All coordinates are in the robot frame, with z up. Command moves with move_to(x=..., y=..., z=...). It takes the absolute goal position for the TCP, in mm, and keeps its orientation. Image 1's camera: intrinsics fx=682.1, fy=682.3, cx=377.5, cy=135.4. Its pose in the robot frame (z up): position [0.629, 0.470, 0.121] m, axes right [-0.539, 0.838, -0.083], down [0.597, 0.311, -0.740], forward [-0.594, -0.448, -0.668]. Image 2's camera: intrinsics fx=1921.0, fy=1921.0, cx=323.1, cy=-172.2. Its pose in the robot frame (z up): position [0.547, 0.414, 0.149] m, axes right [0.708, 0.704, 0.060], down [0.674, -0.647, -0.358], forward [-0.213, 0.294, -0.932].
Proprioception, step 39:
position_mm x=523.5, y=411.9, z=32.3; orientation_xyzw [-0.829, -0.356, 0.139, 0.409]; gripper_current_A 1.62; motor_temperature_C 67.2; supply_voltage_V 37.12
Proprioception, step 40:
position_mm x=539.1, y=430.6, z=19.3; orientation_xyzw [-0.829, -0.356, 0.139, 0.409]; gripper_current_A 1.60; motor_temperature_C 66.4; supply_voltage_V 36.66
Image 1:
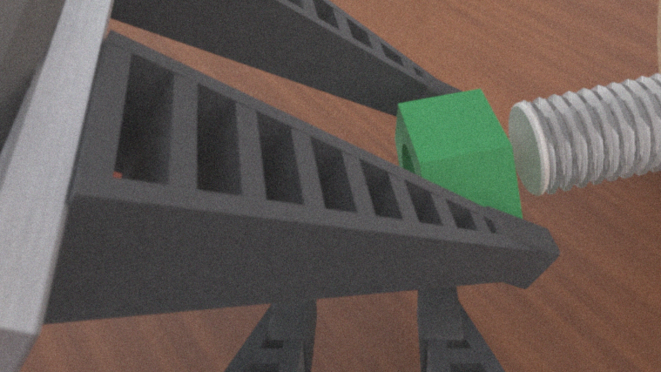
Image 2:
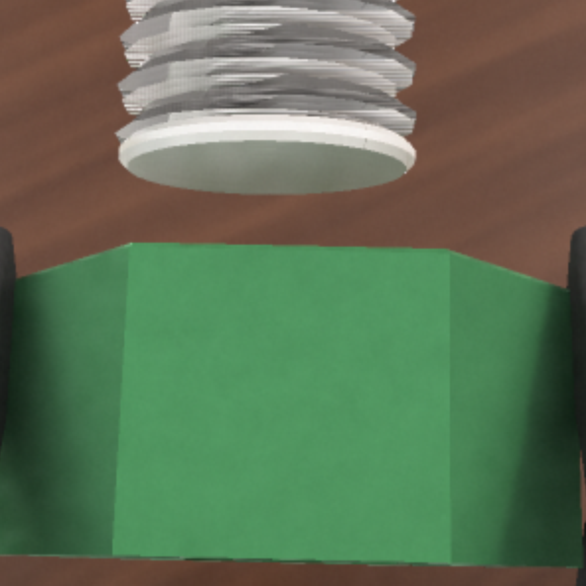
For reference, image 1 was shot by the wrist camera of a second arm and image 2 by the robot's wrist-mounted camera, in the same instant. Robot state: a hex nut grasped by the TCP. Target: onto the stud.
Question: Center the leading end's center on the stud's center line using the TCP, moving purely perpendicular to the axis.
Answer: move_to(x=537.7, y=429.2, z=23.5)
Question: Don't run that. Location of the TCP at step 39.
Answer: x=523.5, y=411.9, z=32.3
